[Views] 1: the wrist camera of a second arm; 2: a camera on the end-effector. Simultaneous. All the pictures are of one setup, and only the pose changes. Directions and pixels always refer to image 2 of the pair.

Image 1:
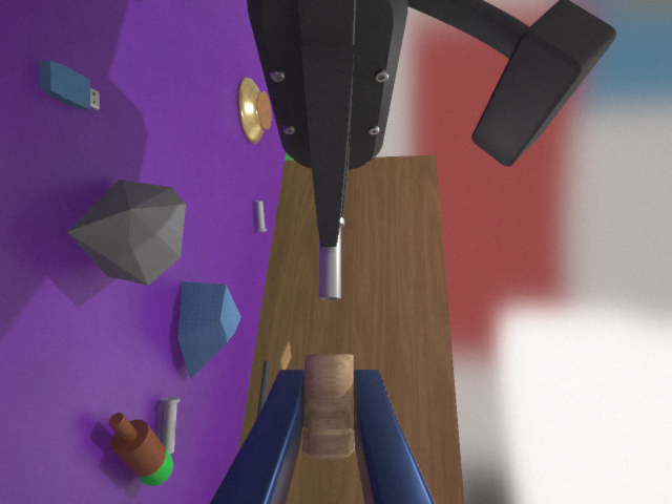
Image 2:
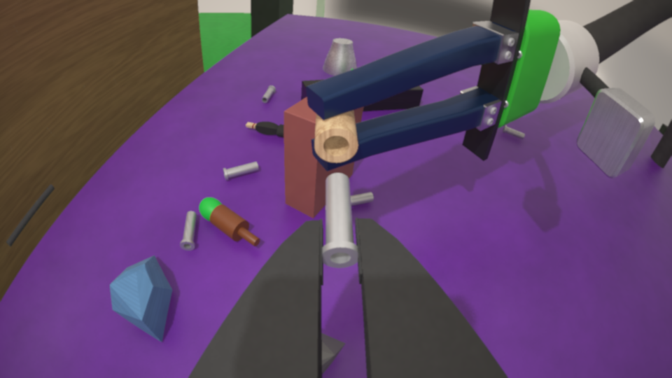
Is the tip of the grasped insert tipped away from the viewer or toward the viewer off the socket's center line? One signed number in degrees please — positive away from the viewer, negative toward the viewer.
0.0

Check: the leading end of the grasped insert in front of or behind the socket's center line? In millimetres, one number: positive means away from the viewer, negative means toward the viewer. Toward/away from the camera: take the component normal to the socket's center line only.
0.0

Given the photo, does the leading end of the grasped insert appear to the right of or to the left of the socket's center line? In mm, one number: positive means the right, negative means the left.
0.0
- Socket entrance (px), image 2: [336, 146]

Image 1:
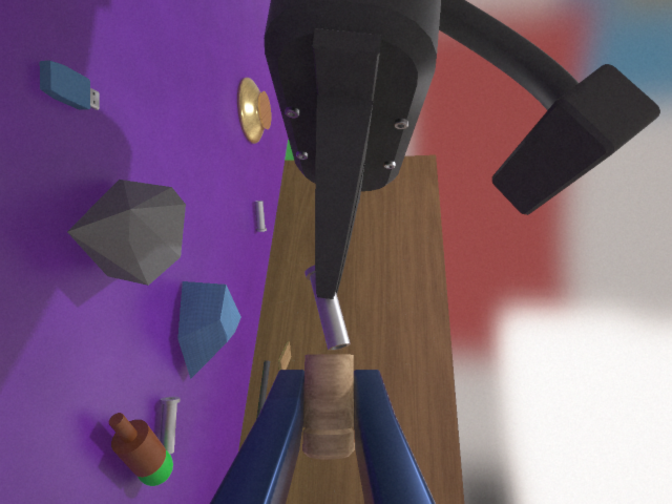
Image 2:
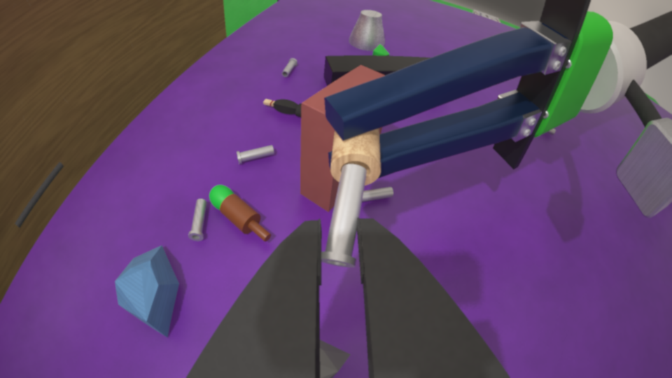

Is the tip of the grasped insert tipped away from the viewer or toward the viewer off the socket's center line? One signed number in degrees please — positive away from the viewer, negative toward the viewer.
-15.1

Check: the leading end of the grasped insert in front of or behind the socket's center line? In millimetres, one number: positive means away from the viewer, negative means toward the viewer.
-3.4

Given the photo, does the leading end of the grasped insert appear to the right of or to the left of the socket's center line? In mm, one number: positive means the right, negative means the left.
-0.3
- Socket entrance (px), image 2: [355, 171]

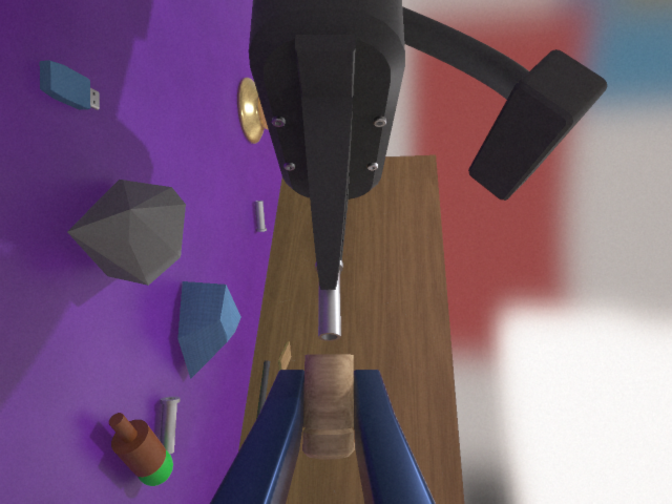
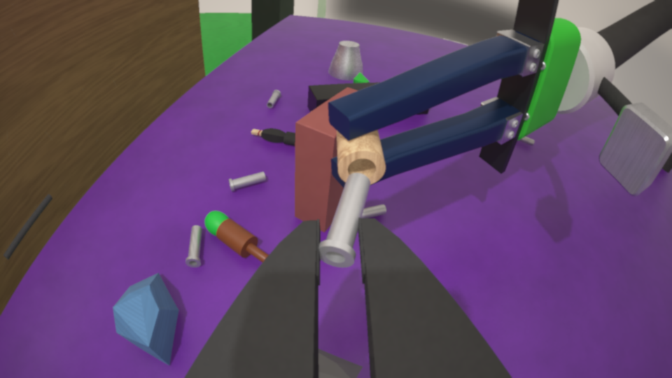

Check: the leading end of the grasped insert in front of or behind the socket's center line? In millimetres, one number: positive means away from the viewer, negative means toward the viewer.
-0.3

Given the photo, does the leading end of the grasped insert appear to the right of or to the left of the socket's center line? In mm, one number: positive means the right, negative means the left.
-1.5
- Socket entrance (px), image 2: [361, 169]

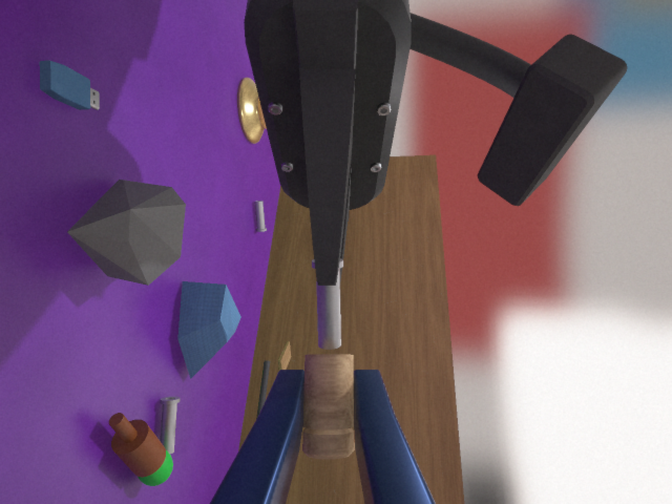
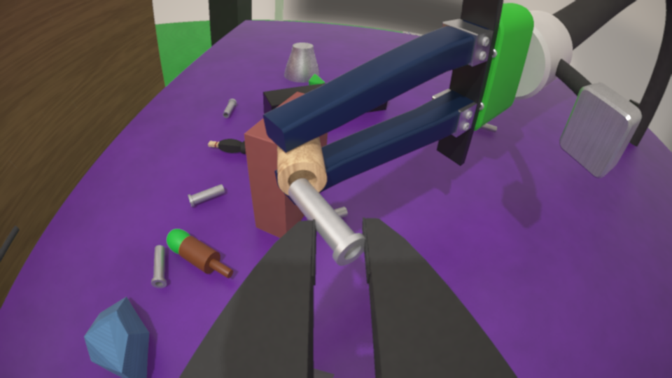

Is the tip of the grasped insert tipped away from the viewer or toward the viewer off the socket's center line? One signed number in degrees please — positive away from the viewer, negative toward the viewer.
-0.2

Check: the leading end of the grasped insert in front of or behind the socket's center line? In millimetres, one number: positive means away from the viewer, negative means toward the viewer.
-0.1

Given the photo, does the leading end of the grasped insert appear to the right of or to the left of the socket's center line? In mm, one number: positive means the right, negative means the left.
-1.4
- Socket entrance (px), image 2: [302, 180]

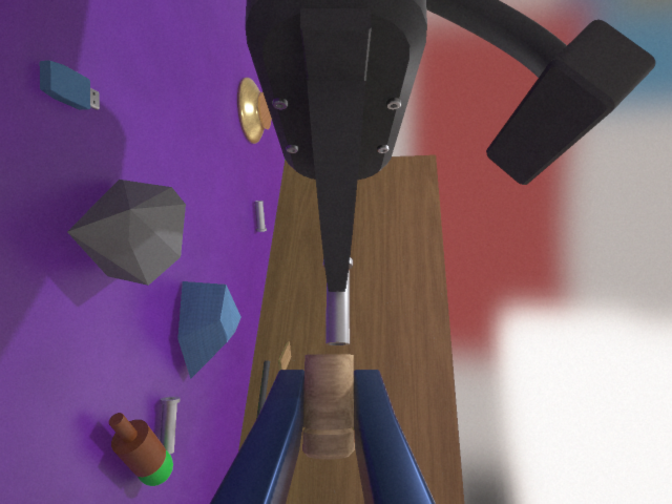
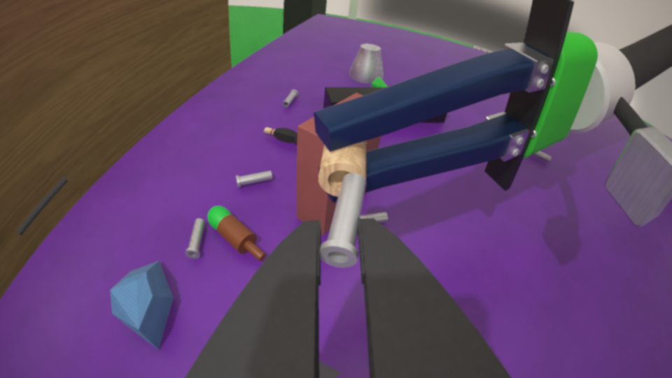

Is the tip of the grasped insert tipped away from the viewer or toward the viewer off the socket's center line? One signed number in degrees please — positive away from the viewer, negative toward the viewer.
-0.3

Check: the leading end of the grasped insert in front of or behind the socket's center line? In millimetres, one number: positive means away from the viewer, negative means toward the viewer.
-3.1

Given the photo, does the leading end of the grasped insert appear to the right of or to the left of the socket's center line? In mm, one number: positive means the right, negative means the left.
4.2
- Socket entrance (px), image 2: [341, 180]
